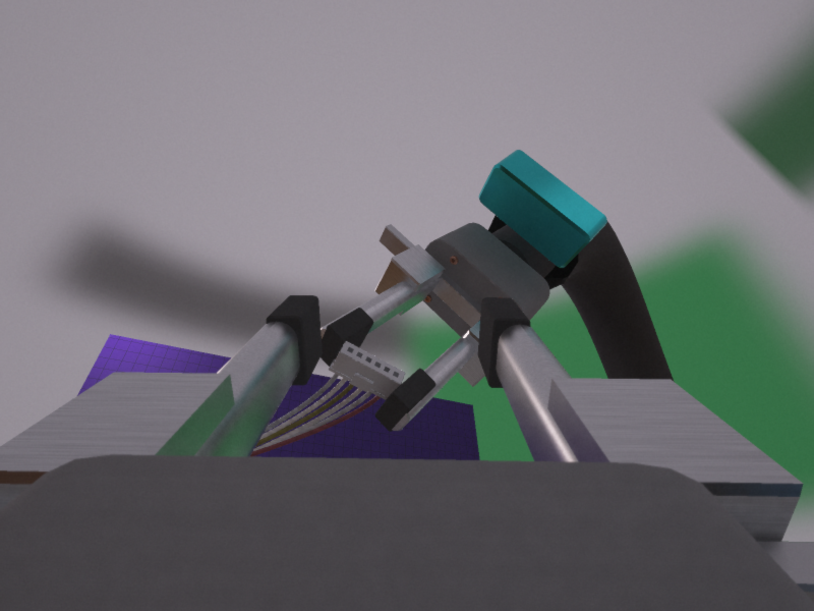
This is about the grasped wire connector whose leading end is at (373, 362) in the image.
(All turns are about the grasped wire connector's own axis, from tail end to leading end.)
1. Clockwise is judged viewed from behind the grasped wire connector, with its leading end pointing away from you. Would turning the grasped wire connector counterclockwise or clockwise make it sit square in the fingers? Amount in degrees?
22° counterclockwise
